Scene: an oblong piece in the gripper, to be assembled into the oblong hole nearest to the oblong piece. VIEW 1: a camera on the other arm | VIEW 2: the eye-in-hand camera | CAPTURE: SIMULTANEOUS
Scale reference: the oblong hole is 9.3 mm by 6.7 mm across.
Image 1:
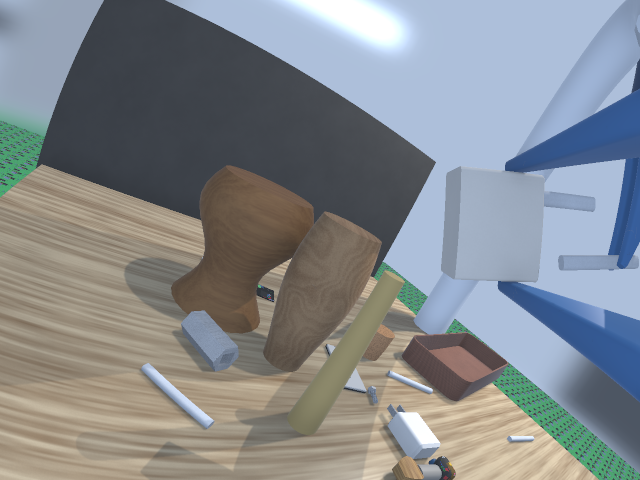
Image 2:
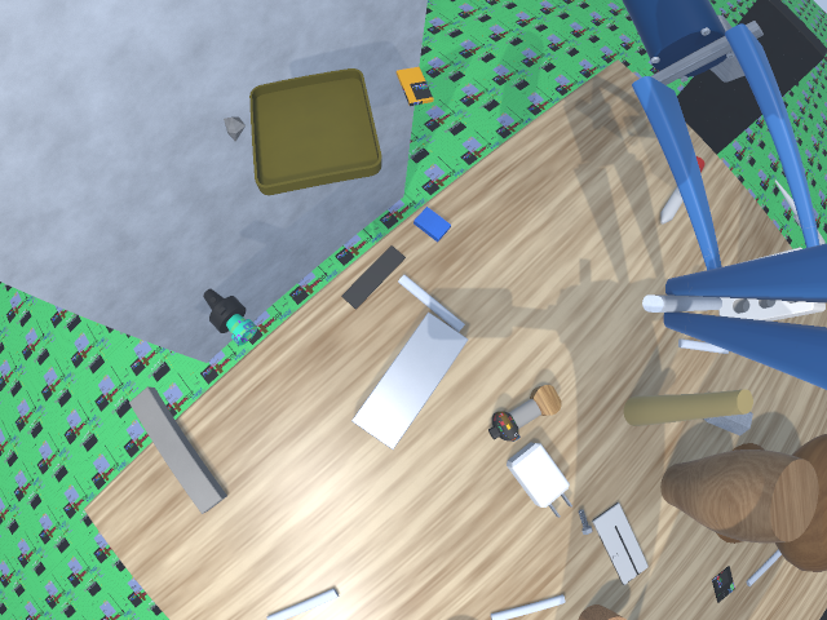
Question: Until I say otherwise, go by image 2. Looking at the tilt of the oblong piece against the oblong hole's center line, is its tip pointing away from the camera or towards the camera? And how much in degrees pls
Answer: away, 2°
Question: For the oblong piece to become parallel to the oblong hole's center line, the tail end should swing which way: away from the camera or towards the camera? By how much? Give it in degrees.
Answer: away, 2°
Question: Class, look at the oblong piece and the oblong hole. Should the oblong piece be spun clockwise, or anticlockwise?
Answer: anticlockwise
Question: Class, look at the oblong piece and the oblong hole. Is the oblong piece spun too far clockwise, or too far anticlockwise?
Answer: clockwise
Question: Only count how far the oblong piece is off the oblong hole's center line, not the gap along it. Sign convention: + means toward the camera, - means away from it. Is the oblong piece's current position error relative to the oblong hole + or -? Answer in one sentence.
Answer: The error is -.
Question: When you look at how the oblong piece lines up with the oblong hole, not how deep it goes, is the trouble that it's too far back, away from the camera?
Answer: Yes
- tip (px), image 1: (561, 262)
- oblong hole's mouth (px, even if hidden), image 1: (522, 251)
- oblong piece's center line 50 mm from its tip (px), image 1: (623, 262)
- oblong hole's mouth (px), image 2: (740, 305)
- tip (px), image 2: (714, 303)
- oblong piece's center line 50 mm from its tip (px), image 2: (668, 303)
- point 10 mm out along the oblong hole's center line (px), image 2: (734, 305)
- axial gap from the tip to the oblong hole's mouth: 24.3 mm
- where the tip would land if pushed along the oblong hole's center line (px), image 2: (732, 304)
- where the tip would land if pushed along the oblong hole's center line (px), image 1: (523, 261)
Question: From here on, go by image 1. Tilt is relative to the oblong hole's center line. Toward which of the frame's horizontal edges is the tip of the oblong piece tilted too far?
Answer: Toward the bottom edge
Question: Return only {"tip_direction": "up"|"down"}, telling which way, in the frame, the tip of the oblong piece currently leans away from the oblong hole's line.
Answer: {"tip_direction": "down"}
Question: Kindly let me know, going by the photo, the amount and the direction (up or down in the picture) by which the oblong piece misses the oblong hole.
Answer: Down, 4.8 mm
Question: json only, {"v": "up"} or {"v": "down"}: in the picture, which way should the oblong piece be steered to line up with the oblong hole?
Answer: {"v": "up"}
